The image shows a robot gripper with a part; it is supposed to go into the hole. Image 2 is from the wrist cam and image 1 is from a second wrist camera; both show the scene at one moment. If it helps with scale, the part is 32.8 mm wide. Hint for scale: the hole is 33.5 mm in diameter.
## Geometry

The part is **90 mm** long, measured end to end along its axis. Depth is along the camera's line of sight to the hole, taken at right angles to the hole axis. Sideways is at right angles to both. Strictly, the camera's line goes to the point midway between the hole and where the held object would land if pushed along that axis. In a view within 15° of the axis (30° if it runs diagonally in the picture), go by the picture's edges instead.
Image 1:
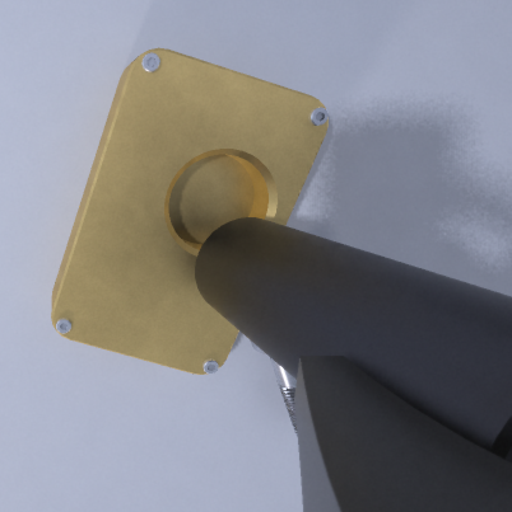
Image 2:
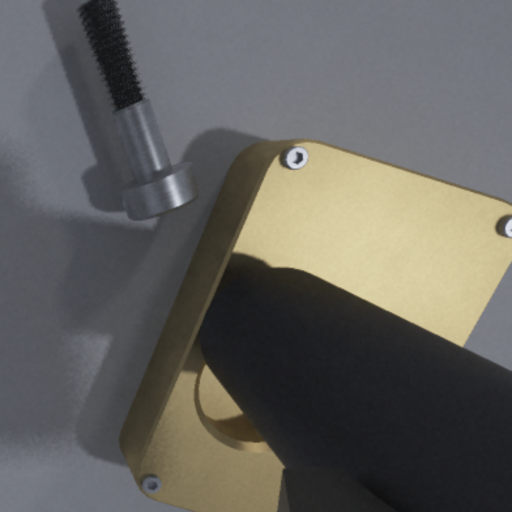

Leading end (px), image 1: (244, 267)
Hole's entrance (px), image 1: (220, 205)
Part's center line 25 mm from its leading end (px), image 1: (291, 293)
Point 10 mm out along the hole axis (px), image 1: (232, 211)
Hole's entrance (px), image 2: (265, 389)
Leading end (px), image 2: (271, 333)
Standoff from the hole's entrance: 9.8 mm
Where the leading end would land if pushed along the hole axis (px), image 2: (252, 322)
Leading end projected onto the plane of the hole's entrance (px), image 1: (232, 258)
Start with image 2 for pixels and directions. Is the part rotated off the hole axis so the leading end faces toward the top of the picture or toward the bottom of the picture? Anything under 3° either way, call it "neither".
Up
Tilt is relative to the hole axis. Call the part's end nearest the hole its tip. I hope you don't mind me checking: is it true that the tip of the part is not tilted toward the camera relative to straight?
Yes
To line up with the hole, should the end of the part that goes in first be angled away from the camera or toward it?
toward
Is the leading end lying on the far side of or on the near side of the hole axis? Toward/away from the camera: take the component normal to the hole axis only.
Near side
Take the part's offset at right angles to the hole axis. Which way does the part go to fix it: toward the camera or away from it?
Away from the camera, 15.3 mm.
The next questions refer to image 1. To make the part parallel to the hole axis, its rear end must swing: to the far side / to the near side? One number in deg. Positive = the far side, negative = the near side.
-2.7
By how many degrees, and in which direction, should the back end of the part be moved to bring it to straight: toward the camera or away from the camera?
2.7°, toward the camera
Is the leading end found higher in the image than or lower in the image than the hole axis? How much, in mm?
12.8 mm lower
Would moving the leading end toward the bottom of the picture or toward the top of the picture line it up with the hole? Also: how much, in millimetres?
12.8 mm up
